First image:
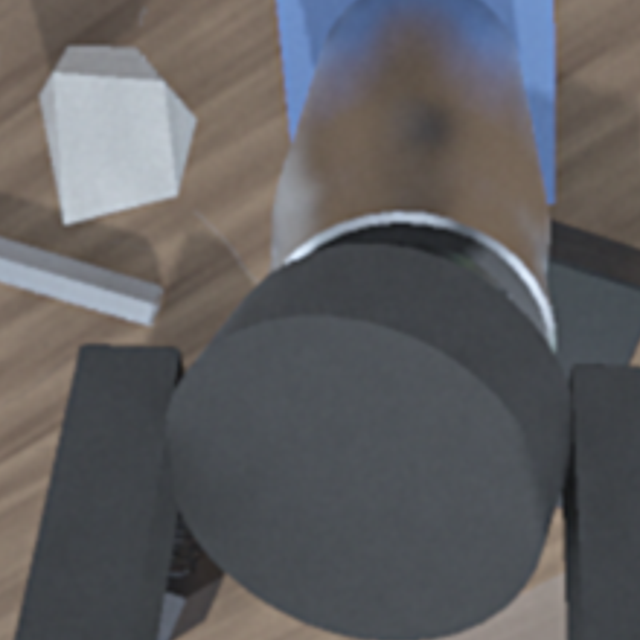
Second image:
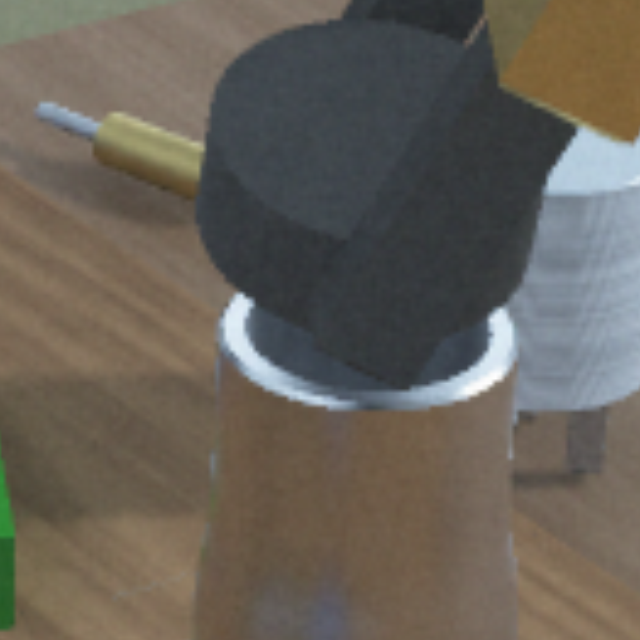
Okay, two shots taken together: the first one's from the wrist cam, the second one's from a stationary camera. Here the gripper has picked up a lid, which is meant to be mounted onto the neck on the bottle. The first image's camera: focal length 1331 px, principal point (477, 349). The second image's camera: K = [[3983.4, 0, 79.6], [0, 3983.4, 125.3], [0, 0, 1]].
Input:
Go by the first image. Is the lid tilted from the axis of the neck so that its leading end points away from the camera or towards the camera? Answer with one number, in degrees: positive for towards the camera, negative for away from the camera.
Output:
5.5
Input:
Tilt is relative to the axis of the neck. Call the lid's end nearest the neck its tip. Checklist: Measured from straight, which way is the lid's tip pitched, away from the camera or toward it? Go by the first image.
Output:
The tip is pitched 5.5° toward the camera.
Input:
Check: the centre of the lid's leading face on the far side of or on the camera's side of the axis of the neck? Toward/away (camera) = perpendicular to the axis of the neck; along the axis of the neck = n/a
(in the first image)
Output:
Camera's side
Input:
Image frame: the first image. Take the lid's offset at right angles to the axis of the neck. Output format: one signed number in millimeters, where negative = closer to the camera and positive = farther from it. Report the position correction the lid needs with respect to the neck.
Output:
1.2
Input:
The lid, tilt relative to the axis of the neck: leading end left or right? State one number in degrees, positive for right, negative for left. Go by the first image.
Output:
14.1
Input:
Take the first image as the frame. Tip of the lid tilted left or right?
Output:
Right
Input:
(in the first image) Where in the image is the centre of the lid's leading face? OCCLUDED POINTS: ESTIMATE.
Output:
(394, 407)
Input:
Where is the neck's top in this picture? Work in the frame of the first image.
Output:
(404, 358)
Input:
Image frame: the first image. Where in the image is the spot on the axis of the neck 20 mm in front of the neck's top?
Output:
(399, 447)
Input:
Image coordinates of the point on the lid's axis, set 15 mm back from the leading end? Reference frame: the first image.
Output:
(351, 491)
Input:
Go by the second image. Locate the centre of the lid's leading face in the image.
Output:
(362, 227)
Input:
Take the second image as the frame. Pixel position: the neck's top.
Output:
(368, 328)
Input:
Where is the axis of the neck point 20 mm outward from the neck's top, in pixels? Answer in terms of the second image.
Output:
(375, 177)
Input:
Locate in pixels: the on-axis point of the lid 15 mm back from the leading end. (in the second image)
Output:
(381, 130)
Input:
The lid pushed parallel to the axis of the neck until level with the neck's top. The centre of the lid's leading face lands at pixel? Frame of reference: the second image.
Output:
(358, 331)
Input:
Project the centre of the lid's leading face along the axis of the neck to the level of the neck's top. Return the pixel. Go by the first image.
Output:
(398, 348)
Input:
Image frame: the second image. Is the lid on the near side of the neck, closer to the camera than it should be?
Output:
Yes
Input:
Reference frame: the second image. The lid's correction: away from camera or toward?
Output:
Away from the camera.
